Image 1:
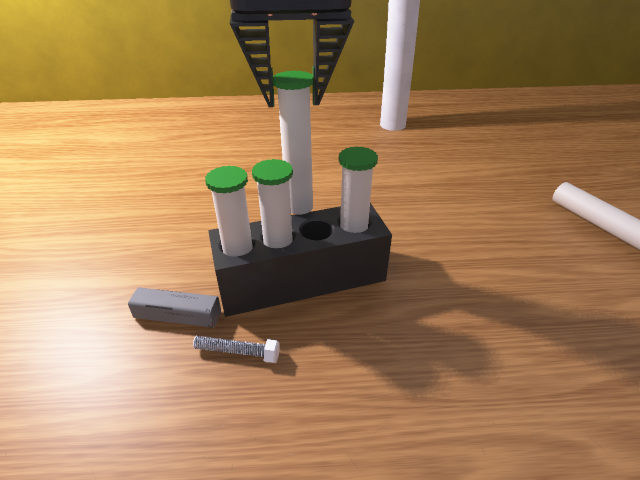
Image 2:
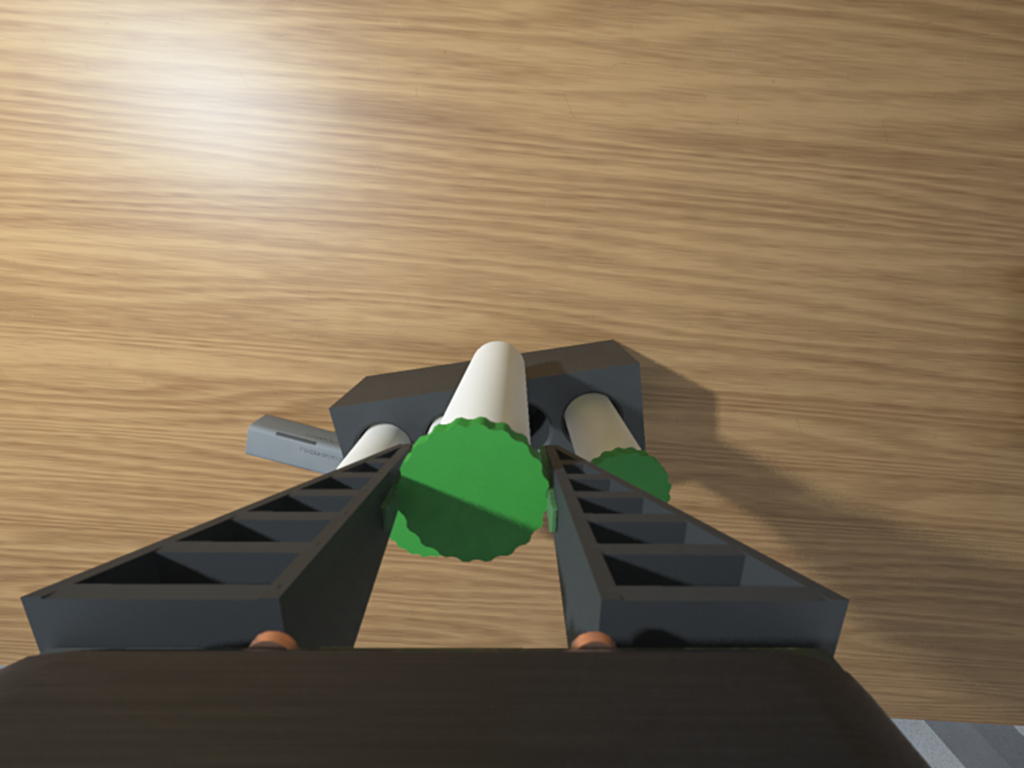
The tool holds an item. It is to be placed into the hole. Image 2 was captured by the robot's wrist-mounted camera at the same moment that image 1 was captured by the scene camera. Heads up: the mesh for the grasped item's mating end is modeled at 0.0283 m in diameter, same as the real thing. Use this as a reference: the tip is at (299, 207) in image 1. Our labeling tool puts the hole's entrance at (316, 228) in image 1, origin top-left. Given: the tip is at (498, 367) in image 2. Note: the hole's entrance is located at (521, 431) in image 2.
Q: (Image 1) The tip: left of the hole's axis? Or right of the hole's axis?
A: Left

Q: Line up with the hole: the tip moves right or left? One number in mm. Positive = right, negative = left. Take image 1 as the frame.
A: +16.7

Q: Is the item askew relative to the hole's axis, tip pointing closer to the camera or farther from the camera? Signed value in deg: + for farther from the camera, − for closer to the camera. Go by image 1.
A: -2

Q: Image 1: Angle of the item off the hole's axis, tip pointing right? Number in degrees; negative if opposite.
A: +1

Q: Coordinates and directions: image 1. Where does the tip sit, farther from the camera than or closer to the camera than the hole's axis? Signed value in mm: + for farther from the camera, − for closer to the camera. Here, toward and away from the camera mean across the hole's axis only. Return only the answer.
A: +35.6

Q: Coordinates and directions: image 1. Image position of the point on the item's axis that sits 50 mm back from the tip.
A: (297, 165)

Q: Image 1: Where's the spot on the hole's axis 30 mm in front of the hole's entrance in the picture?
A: (316, 204)

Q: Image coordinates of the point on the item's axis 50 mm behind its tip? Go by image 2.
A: (493, 393)

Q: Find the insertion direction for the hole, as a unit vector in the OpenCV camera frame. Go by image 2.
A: [0.00, -0.30, 0.96]

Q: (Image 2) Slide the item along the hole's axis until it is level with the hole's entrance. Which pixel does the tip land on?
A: (498, 366)

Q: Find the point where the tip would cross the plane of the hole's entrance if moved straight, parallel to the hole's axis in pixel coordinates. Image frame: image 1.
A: (299, 208)

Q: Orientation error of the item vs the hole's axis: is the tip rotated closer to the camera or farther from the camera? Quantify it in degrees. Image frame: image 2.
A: Farther, 2°

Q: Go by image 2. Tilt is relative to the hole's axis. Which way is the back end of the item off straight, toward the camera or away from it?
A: Toward the camera, by 2°.
